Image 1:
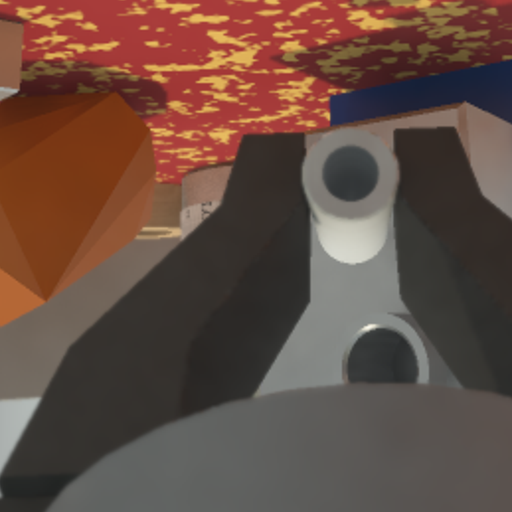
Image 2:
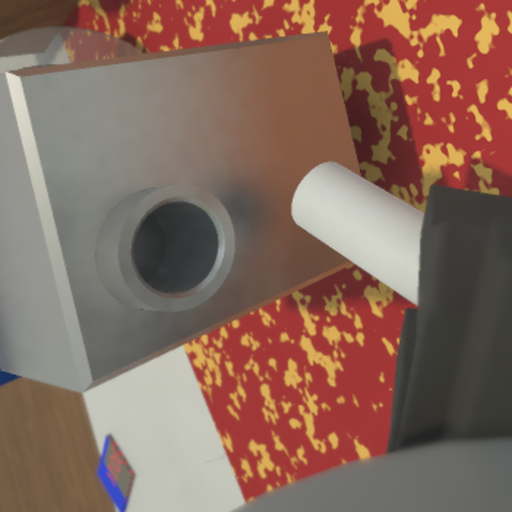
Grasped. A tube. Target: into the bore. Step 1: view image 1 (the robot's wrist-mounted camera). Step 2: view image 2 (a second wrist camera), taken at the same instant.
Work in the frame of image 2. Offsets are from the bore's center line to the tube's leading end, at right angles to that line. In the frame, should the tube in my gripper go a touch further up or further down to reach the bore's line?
down
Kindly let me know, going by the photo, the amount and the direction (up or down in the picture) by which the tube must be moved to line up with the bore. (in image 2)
Down, 7 mm
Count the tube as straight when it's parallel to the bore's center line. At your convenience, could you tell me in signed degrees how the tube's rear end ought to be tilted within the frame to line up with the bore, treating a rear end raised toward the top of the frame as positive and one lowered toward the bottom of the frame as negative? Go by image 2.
+29°
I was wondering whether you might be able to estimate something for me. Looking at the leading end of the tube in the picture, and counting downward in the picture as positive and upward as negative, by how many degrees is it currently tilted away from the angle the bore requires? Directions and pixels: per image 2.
-29°
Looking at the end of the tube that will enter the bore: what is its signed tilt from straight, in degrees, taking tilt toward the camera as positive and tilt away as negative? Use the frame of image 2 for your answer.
8°
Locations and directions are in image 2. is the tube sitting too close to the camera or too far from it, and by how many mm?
too far from the camera, 26 mm
